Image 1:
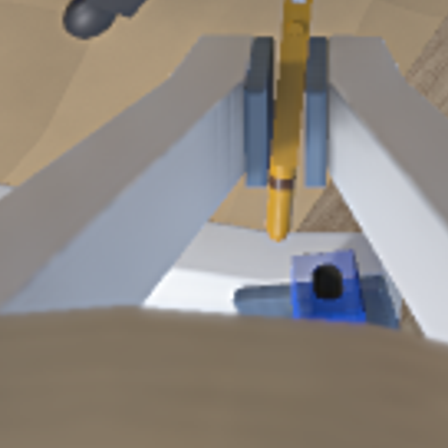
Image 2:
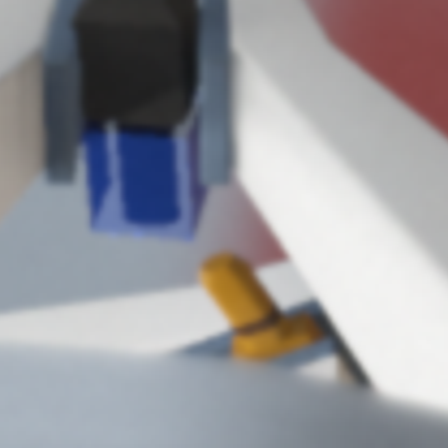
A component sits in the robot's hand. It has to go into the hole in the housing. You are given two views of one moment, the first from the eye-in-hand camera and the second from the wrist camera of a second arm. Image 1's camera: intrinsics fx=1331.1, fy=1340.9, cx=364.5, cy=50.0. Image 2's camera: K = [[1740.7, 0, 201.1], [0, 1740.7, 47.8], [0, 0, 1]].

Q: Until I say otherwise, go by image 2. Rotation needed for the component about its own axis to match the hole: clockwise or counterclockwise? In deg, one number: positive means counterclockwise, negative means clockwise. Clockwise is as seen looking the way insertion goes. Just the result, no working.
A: 9
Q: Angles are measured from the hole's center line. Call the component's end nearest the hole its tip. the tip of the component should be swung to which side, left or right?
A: right
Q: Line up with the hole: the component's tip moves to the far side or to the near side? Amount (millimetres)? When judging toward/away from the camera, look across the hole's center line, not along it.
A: 6.6 mm to the far side
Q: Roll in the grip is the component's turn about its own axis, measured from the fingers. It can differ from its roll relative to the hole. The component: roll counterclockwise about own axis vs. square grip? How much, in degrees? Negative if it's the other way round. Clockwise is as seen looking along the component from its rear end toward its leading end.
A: 0
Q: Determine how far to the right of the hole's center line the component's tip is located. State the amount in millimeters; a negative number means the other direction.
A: 5.5
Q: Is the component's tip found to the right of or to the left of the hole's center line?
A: Right
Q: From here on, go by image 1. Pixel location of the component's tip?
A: (277, 235)
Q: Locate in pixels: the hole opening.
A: (327, 282)
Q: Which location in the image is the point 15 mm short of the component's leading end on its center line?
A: (288, 116)
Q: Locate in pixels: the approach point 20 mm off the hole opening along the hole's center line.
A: (327, 164)
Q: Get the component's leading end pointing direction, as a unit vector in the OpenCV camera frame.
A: [-0.10, 0.95, 0.31]
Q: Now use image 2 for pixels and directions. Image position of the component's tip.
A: (216, 262)
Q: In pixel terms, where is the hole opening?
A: (151, 213)
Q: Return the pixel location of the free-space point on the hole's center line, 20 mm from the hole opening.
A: (164, 378)
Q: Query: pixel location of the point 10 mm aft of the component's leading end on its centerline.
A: (267, 333)
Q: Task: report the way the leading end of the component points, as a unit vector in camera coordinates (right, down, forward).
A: [-0.47, -0.71, -0.52]
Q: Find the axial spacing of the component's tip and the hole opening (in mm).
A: 0.8
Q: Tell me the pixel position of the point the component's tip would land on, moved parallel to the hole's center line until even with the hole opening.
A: (215, 255)
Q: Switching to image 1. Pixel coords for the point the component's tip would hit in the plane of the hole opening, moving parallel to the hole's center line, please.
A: (277, 239)
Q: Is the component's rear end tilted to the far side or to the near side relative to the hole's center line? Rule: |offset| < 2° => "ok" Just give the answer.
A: Far side
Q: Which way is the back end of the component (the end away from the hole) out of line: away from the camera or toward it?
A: Away from the camera
